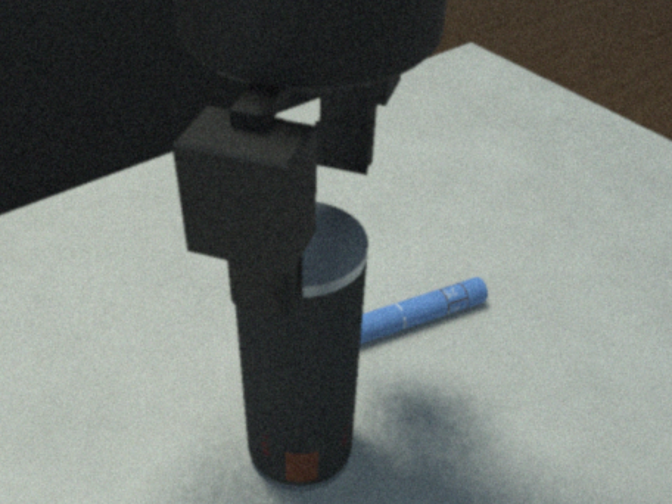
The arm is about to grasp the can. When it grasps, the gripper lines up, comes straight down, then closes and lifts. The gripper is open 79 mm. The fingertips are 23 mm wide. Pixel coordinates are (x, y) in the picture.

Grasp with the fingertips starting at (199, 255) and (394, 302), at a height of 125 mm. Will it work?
Yes.
